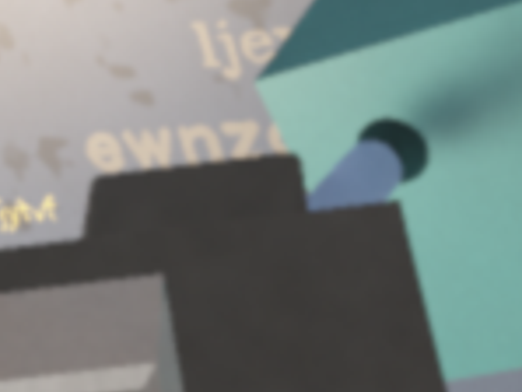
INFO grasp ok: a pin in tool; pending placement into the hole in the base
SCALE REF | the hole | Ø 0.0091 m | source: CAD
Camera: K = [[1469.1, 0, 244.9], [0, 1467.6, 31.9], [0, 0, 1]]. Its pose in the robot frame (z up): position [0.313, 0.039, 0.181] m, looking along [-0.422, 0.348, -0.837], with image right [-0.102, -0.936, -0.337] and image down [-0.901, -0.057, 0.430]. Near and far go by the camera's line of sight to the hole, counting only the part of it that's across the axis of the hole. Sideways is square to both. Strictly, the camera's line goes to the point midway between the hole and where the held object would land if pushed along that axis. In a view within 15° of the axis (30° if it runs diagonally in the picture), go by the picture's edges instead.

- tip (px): (372, 169)
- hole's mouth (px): (392, 150)
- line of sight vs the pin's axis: 26°
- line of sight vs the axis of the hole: 34°
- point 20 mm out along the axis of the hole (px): (345, 242)
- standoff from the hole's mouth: 8 mm
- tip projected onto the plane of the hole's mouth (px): (389, 136)

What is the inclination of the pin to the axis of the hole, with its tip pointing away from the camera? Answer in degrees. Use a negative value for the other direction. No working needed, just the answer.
9

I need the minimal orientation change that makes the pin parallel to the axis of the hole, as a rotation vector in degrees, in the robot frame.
[1, -10, 0]

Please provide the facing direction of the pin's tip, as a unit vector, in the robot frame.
[-0.18, -0.01, -0.98]

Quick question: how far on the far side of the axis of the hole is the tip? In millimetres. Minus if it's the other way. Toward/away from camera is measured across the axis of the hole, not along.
-2

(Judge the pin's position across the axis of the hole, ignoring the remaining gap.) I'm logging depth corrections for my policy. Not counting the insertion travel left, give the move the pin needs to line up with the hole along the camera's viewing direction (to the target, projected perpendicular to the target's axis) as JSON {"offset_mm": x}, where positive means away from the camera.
{"offset_mm": 2}

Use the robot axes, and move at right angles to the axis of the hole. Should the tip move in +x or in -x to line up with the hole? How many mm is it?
2 mm -x

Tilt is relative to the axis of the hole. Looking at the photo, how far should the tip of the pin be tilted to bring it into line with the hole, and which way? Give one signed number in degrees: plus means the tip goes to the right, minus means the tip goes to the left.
-5°

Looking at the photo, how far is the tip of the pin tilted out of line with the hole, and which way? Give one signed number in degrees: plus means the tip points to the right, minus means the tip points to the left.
5°
